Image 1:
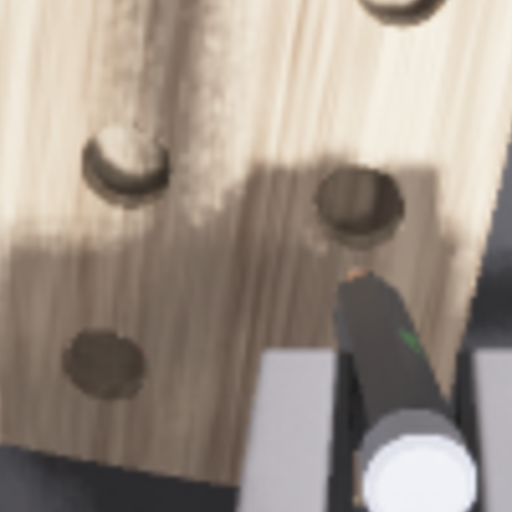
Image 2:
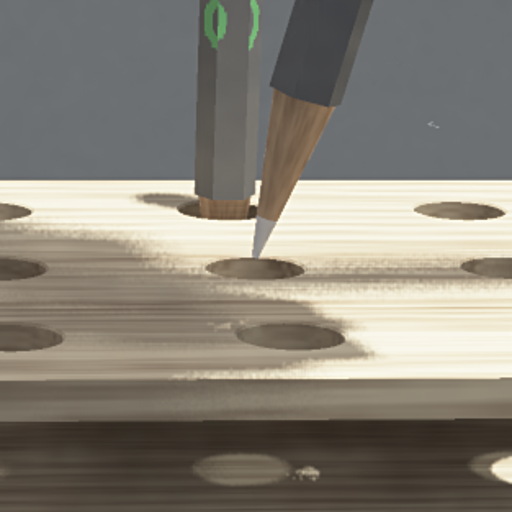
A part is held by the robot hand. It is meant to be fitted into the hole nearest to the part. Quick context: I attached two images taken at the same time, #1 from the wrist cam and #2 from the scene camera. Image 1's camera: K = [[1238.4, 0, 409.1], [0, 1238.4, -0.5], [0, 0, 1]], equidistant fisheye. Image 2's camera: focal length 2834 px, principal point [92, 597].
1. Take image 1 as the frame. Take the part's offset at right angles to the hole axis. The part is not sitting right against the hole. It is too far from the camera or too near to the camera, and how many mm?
Too far from the camera, by 5.4 mm.
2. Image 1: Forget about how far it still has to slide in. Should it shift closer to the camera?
Yes
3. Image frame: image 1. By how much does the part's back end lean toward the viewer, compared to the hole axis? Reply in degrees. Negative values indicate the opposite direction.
+14
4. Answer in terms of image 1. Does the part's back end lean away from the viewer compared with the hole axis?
no
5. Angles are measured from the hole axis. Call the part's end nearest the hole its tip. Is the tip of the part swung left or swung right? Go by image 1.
It's swung left.
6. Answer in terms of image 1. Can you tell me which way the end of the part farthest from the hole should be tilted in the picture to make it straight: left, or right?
Left
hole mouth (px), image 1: [359, 208]
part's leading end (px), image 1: [355, 269]
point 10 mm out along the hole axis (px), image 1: [358, 235]
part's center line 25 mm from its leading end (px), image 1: [367, 310]
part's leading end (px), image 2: [255, 257]
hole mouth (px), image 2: [291, 335]
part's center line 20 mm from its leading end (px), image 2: [299, 114]
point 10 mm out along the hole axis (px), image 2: [294, 262]
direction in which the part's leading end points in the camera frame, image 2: [-0.27, 0.90, 0.34]
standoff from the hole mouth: 10.9 mm
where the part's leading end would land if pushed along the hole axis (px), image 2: [252, 336]
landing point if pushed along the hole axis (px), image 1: [356, 238]
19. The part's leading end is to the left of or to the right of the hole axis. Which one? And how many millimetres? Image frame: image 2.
left, 5.3 mm
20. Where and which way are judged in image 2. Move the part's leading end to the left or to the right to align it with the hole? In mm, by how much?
right, 5.3 mm
